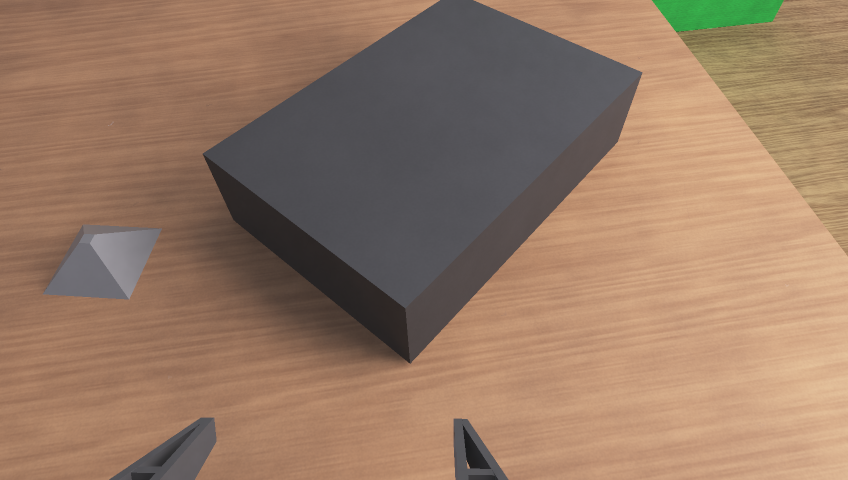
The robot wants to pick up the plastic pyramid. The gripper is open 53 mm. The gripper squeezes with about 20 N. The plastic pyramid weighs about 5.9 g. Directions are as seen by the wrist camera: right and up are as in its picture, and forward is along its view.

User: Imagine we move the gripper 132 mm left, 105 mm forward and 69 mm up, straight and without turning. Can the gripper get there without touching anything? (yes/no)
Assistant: yes
